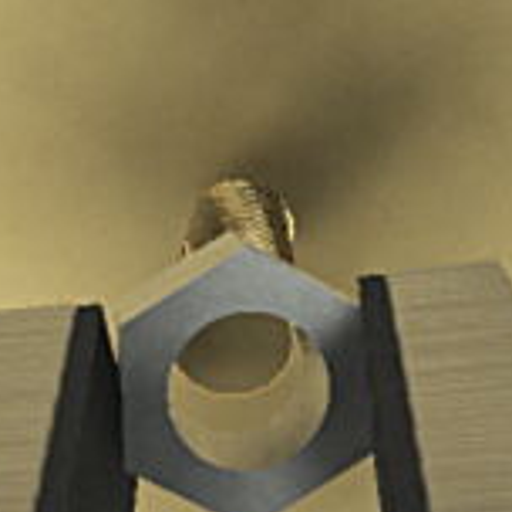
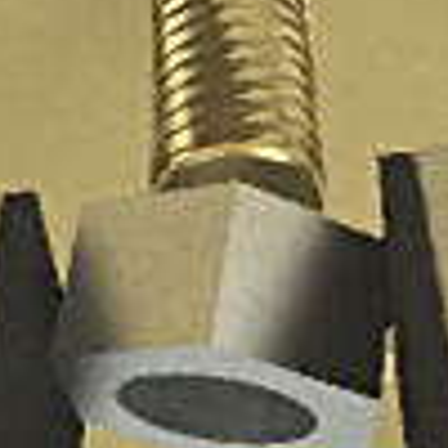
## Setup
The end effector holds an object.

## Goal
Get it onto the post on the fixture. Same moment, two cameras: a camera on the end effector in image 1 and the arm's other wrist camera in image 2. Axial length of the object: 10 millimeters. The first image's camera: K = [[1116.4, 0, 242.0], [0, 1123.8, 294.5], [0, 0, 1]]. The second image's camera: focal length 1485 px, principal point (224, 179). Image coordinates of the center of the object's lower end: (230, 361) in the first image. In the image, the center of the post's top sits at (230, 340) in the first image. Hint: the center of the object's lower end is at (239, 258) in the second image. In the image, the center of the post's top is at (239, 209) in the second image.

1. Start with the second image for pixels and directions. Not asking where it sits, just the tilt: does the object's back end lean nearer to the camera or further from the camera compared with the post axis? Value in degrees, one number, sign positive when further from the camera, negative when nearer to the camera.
13
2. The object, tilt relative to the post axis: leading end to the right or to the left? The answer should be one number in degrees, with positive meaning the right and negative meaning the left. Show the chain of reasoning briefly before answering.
Leading end at (239, 258)
10 mm back along its center line: (216, 407)
If it were straight, that would be at (245, 392)
The difference has a component of 30.3 px to the left
At about 16.68 px/mm, that's 30.3 / 16.68 = 1.8 mm
Its back end leans asin(1.8 / 10) = 10° that way, so its leading end points to the right
Answer: 10
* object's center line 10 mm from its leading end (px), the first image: (248, 391)
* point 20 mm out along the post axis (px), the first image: (220, 462)
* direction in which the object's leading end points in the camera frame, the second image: [0.15, -0.88, 0.45]
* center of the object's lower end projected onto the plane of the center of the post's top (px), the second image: (237, 210)
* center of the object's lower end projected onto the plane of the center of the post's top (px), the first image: (232, 340)
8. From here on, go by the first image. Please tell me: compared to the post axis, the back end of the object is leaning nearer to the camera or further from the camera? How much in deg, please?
nearer, 14°
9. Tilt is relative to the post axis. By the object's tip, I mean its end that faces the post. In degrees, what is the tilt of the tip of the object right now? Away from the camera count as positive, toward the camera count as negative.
+14°
